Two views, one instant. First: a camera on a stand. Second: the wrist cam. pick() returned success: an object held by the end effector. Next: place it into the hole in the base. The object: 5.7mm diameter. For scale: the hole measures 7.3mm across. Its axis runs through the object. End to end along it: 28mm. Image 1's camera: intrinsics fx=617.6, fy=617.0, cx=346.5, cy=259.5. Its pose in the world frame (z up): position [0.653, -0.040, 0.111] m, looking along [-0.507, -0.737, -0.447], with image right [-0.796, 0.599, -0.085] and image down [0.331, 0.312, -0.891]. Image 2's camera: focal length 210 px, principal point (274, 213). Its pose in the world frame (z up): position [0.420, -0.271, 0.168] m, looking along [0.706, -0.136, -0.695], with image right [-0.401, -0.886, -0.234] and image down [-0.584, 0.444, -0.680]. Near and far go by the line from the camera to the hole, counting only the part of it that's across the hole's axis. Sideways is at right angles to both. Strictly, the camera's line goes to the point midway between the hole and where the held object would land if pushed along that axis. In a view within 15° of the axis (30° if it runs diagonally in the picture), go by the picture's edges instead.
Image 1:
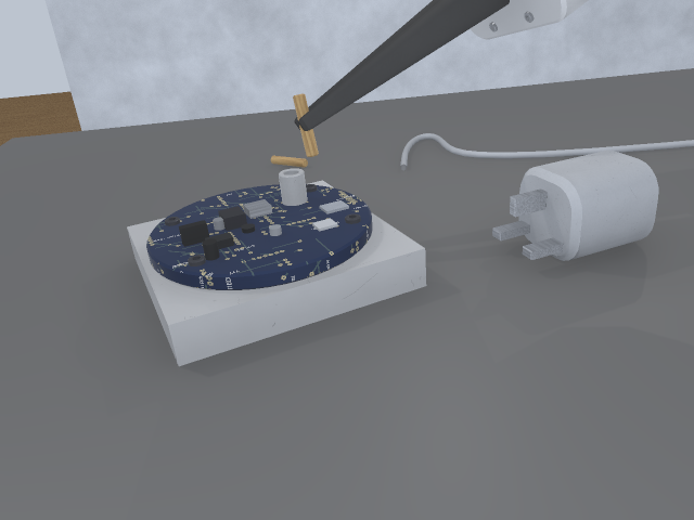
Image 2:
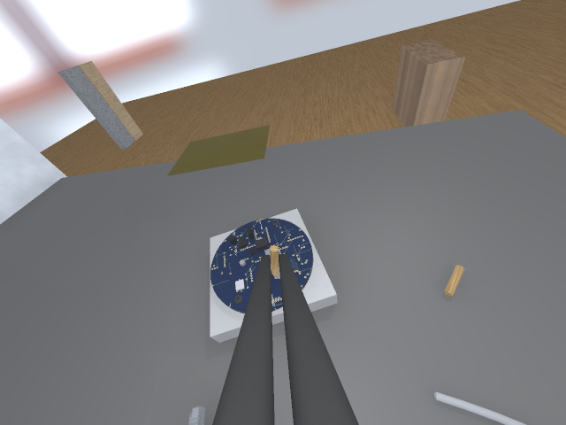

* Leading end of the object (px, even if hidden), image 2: (275, 272)

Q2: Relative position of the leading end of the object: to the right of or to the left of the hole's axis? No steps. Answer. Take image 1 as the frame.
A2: Right
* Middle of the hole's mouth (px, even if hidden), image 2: (275, 263)
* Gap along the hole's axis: 0.0058 m

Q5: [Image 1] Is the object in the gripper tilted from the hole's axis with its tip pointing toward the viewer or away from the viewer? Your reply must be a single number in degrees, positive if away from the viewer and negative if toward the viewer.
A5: -11

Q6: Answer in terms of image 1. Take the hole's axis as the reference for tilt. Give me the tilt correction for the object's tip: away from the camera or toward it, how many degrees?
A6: Away from the camera, 11°
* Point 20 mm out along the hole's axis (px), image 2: (269, 249)
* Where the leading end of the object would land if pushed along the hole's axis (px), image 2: (277, 276)
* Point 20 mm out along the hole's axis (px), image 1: (285, 129)
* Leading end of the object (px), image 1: (312, 156)
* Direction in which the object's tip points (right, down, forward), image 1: [0.21, 0.94, 0.28]
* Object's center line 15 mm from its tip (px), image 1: (305, 123)
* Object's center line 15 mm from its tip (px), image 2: (274, 260)
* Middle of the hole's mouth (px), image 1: (291, 172)
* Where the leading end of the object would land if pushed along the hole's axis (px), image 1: (314, 168)

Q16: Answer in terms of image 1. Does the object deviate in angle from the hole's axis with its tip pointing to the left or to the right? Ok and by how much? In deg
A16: 6° right

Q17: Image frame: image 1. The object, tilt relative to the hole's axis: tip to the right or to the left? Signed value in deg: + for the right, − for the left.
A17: 6
